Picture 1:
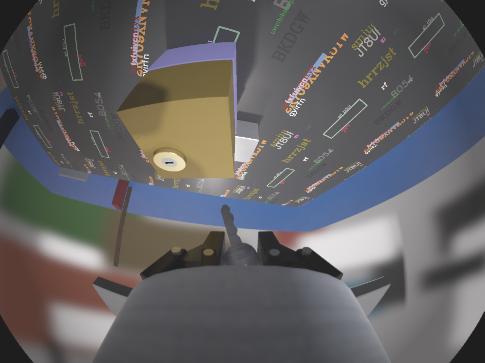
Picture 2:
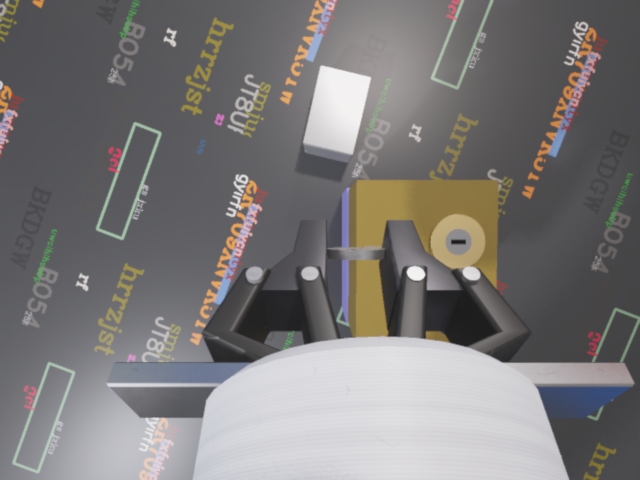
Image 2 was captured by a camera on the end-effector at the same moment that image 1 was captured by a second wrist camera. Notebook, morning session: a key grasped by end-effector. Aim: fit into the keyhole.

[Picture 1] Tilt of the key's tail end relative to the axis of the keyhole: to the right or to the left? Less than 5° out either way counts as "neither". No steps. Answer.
Right
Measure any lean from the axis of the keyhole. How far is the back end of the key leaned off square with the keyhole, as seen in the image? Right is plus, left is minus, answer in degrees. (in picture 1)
17°
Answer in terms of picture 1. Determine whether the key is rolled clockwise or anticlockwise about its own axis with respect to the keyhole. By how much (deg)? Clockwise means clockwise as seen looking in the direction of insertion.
0°
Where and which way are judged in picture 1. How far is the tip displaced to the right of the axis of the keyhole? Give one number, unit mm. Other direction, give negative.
41.9
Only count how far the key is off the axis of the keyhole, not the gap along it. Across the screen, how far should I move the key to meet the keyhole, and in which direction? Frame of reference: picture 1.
41.9 mm to the left
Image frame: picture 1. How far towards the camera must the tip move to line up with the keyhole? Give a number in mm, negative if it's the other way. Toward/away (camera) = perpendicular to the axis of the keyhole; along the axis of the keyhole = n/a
-15.1
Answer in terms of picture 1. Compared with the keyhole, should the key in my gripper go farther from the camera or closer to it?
It should go farther from the camera.
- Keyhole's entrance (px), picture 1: (169, 162)
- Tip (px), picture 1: (224, 205)
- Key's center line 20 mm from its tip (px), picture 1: (233, 235)
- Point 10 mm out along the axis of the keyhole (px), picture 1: (166, 173)
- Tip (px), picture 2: (375, 248)
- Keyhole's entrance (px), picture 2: (458, 241)
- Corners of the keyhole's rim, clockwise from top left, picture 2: (451, 239), (465, 239), (465, 244), (451, 244)
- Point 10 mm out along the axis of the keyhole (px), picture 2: (465, 242)
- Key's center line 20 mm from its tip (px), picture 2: (365, 251)
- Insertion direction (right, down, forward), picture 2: [0.00, -0.05, 1.00]
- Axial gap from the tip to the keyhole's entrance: 33.8 mm
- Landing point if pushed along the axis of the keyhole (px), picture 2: (365, 244)
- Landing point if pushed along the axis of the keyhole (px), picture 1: (226, 160)
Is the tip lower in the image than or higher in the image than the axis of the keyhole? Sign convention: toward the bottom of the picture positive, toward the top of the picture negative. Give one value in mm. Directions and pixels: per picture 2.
1.3
